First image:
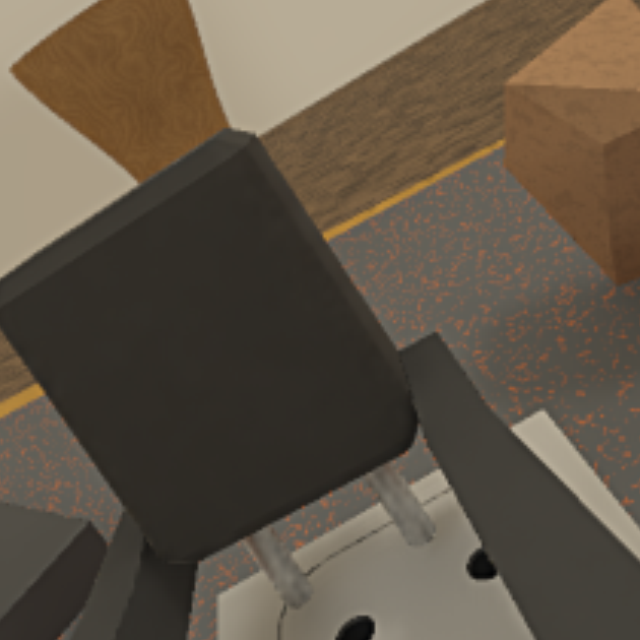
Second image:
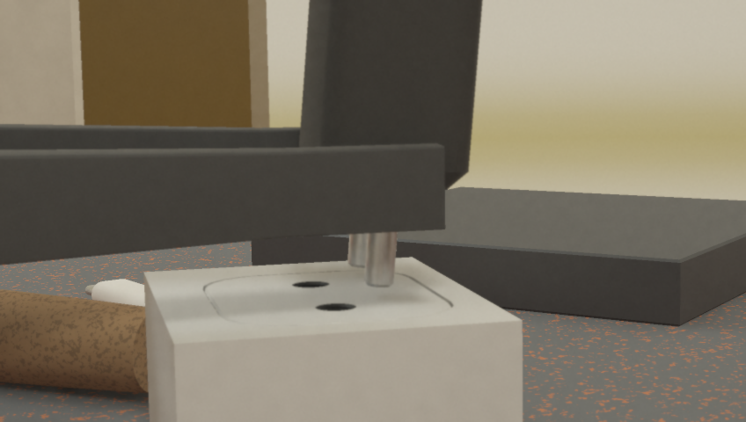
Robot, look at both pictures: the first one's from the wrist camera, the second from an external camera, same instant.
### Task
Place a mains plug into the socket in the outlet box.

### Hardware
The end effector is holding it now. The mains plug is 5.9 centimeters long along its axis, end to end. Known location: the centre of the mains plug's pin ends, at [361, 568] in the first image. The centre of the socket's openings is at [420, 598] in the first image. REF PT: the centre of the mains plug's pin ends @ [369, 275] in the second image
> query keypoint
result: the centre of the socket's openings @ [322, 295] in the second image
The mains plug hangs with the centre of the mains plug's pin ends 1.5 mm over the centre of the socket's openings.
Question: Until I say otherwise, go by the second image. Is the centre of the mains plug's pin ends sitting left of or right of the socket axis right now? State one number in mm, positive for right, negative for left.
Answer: 7.0
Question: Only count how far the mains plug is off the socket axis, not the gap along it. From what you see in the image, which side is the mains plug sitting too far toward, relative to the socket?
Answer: The right
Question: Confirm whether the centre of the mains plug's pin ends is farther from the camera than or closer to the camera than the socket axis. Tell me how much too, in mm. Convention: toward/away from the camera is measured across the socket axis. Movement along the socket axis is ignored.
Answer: Farther, 7.7 mm
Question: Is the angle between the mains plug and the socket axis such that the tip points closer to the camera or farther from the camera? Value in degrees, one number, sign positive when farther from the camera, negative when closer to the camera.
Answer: -1.2
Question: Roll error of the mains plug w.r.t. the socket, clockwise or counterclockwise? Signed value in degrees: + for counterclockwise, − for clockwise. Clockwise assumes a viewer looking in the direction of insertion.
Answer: -5.0
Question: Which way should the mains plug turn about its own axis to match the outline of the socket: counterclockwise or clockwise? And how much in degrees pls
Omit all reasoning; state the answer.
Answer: Counterclockwise, 5.0 degrees
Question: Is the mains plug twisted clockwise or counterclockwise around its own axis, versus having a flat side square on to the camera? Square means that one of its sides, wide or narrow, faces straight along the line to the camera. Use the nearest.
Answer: Counterclockwise
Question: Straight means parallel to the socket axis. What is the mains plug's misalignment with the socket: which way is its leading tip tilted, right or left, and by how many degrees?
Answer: Left, 5.4 degrees
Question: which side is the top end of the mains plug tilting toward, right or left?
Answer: right
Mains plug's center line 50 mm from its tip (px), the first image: [153, 261]
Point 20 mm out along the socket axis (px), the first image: [334, 475]
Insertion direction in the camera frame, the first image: [0.56, 0.81, 0.17]
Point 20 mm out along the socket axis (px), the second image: [319, 160]
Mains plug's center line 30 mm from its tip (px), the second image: [384, 79]
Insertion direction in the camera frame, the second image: [0.02, 0.99, 0.12]
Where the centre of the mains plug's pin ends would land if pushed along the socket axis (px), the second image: [369, 285]
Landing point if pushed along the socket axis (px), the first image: [367, 576]
